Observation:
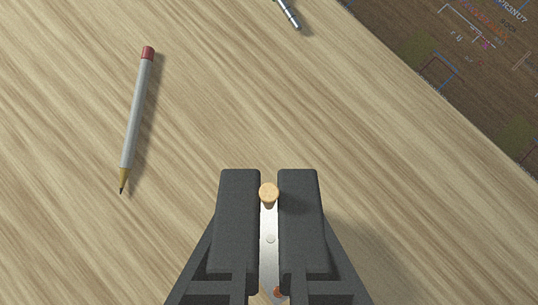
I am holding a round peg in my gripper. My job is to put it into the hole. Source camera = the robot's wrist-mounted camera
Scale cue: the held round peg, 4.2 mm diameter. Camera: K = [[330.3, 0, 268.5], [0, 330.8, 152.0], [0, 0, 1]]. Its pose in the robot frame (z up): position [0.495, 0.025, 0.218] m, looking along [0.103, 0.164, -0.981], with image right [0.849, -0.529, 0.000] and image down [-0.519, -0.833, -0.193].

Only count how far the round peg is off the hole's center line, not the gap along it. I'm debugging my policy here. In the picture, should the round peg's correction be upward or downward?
Downward

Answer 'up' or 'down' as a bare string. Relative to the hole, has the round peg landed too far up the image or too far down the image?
up

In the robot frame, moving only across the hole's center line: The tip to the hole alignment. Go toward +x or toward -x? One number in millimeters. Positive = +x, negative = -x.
-8

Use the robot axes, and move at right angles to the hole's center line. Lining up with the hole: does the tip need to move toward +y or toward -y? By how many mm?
14 mm -y

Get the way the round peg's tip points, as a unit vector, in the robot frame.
[0.00, 0.00, -1.00]

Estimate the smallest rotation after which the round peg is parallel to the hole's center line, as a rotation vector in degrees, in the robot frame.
[0, 0, 0]

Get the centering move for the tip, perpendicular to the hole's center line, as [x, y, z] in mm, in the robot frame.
[-7.6, -14.0, 0.0]

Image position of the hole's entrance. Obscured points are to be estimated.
[270, 238]

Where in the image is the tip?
[268, 204]

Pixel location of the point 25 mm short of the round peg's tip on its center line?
[268, 202]

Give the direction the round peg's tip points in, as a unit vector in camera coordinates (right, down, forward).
[0.00, 0.19, 0.98]

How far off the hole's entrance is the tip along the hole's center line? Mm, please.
Can't tell exactly when looking along the axis: roughly 39 to 58 mm. A side view would help.

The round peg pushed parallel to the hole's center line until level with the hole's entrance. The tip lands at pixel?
[268, 207]

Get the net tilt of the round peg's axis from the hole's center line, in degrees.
0
